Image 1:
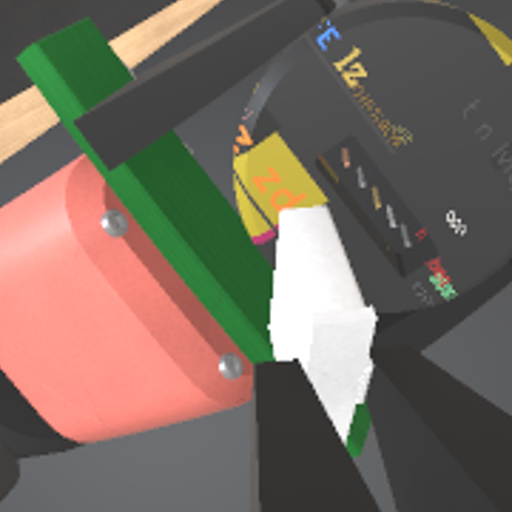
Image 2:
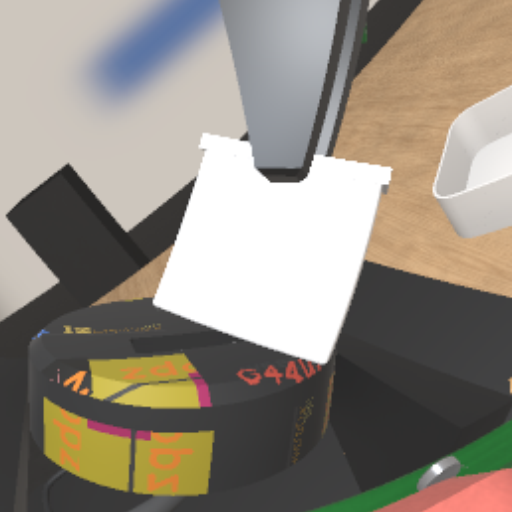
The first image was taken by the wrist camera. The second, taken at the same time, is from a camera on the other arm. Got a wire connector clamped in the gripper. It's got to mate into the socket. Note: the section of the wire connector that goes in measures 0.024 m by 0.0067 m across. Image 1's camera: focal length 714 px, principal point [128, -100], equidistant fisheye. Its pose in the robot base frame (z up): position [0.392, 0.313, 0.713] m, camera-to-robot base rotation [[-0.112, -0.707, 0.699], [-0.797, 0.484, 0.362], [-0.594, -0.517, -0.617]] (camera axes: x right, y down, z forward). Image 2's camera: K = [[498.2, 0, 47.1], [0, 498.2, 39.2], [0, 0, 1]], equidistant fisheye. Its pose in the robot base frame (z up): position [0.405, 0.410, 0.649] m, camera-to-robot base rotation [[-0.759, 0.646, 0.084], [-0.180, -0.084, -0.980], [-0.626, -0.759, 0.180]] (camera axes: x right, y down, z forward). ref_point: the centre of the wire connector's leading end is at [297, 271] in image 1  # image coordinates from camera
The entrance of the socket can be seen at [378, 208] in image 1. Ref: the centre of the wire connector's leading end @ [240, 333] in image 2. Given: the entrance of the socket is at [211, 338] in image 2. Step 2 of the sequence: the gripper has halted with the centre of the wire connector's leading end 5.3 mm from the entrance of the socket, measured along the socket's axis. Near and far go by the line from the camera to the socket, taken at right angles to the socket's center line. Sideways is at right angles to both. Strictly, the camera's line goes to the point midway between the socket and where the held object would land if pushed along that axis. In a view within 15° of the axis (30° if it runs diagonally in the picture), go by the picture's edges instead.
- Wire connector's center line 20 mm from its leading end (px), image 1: [324, 370]
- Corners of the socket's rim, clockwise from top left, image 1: [312, 161], [352, 133], [441, 252], [402, 279]
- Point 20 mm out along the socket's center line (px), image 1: [389, 264]
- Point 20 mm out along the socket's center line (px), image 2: [212, 213]
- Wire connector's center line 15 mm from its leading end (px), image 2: [279, 222]
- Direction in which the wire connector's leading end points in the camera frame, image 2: [-0.35, 0.90, -0.26]
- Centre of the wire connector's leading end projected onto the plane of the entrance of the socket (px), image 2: [238, 370]
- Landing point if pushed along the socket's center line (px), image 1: [298, 256]

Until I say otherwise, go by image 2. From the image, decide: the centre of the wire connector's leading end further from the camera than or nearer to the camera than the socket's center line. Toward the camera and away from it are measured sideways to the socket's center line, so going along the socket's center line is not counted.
Nearer

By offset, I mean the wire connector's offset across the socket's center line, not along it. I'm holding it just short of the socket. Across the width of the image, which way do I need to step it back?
To the left.

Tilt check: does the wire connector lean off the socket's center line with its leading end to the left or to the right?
Left

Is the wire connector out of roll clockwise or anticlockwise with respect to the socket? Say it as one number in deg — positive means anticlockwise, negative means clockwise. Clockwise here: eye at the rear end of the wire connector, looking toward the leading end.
-38

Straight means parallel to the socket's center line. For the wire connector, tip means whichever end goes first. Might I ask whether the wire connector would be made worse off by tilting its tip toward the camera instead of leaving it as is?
Yes
